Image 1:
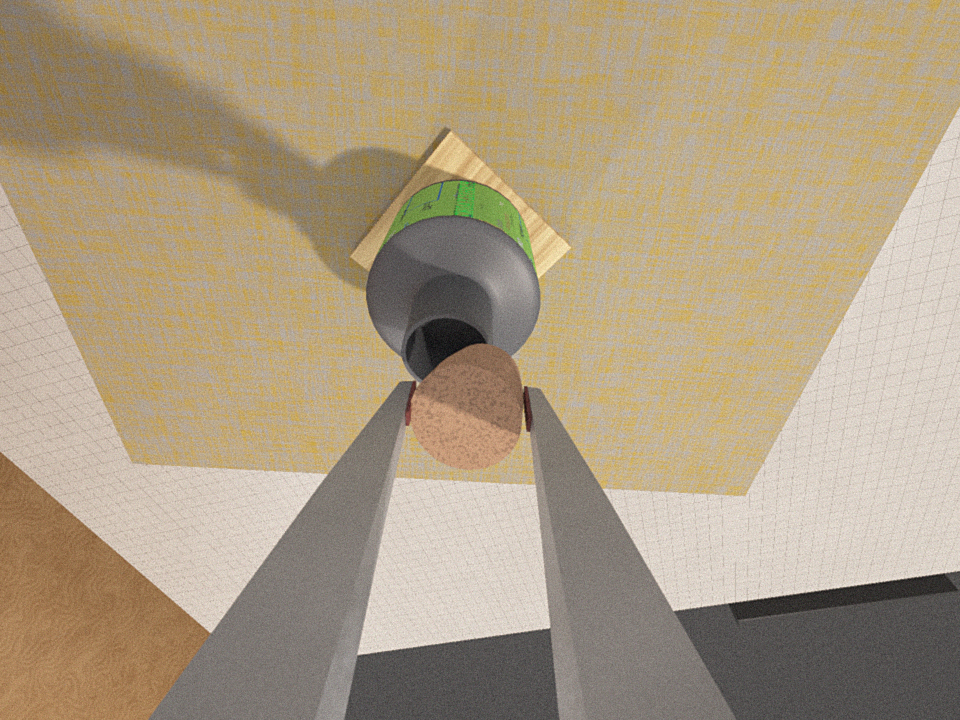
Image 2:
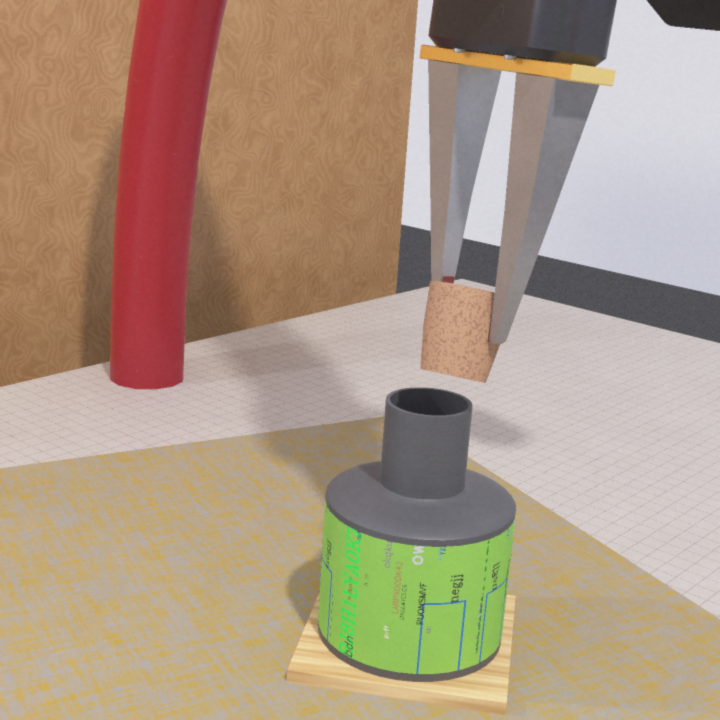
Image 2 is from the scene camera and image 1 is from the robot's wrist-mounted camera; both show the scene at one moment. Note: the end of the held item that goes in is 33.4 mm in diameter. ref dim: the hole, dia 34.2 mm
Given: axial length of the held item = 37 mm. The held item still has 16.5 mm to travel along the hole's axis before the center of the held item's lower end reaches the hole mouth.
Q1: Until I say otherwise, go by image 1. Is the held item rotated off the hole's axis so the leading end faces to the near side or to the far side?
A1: Far side

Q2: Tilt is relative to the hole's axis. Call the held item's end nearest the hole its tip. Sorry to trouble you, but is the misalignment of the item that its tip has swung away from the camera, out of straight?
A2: Yes

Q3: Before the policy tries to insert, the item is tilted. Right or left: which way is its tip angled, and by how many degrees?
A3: Right, 10 degrees

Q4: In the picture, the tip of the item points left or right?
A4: right

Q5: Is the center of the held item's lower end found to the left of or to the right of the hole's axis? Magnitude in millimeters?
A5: 15 mm right

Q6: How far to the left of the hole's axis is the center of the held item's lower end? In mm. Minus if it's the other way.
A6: -15
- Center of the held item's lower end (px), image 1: [483, 379]
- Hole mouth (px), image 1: [447, 354]
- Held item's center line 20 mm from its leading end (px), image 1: [474, 398]
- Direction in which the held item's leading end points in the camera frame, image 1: [0.17, -0.30, 0.94]
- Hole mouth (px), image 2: [429, 401]
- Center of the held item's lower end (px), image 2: [453, 375]
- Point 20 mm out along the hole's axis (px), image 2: [433, 357]
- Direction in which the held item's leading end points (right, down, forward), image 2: [-0.21, 0.98, 0.01]
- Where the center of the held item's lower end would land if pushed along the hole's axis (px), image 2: [449, 412]
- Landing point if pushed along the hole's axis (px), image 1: [483, 355]
